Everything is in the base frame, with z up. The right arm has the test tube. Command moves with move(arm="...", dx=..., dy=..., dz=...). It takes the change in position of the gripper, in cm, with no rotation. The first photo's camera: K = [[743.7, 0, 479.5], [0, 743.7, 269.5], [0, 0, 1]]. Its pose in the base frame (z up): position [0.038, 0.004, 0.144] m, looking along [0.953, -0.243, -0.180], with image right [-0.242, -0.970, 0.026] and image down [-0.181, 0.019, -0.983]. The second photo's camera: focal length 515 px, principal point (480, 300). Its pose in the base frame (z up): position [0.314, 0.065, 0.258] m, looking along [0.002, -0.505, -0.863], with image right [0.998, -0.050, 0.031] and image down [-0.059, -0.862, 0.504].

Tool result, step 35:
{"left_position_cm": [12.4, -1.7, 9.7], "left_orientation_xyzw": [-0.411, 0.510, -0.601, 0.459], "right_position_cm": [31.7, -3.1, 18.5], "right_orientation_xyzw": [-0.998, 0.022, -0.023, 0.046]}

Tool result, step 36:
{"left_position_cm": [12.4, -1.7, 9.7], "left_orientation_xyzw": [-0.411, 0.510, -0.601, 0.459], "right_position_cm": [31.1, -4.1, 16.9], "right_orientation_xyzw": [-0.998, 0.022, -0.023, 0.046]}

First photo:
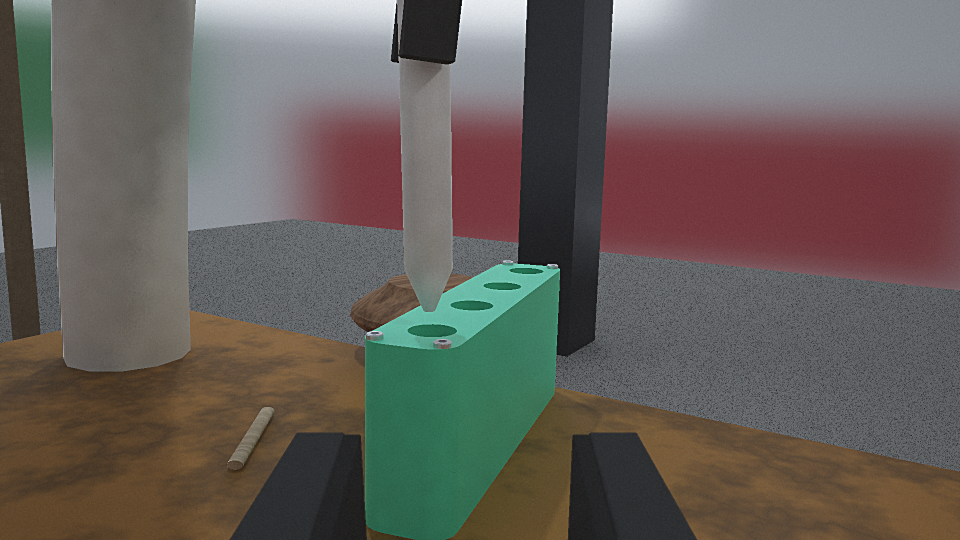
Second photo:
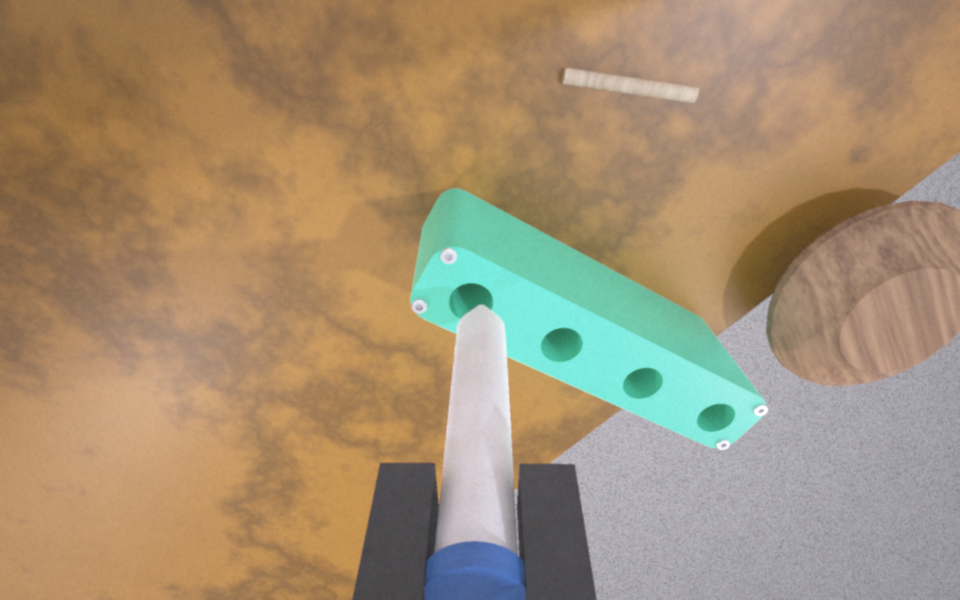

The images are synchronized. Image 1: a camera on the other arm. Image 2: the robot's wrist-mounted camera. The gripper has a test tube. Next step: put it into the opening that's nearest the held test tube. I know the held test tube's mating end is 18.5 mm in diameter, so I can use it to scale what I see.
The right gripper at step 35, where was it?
[31.7, -3.1, 18.5]
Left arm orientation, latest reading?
[-0.411, 0.510, -0.601, 0.459]
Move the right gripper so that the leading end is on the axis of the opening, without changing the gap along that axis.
move(arm="right", dx=-0.4, dy=0.0, dz=0.0)
